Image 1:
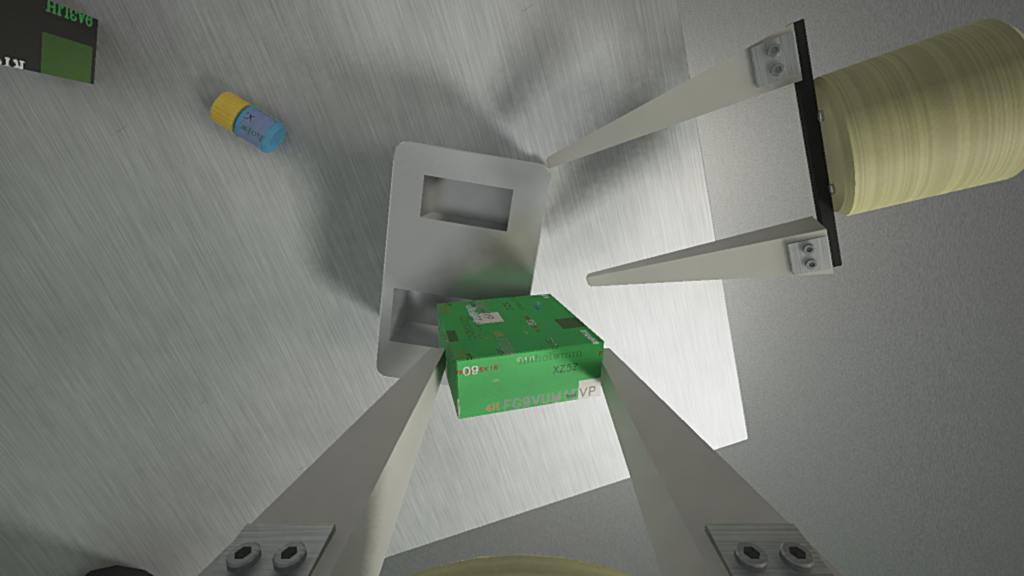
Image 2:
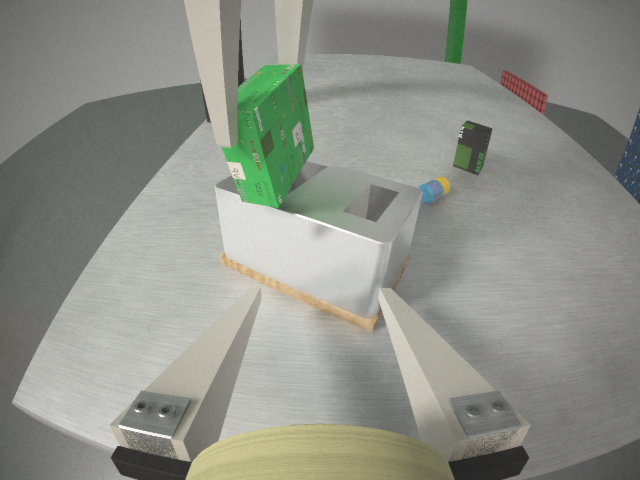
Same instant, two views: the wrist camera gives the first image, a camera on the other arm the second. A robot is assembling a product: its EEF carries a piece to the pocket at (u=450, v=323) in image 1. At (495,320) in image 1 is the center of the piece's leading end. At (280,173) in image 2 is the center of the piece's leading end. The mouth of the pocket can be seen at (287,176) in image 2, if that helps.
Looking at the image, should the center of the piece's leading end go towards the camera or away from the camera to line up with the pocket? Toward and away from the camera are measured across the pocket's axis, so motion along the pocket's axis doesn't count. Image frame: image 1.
Away
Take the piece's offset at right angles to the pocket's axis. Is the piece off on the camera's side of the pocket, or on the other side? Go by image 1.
the camera's side
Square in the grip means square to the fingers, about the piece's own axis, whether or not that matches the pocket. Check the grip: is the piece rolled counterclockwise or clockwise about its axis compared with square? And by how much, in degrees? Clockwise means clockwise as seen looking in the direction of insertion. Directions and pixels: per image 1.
0°
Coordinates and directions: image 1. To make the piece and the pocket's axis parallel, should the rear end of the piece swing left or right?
Left
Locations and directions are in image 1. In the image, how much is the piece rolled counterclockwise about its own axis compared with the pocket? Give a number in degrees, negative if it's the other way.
+9
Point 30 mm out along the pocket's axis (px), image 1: (440,344)
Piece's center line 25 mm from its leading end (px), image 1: (508,340)
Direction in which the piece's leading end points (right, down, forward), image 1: [-0.29, -0.29, 0.91]
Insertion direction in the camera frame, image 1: [0.00, -0.25, 0.97]
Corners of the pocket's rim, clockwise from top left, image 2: (242,188), (294,158), (327,166), (279,200)
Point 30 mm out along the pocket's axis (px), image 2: (287,137)
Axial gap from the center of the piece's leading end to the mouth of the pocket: 14.5 mm
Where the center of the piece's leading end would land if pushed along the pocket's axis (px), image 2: (280,193)
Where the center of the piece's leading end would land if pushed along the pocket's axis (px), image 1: (497,312)
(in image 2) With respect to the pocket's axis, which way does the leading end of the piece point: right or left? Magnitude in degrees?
10° right
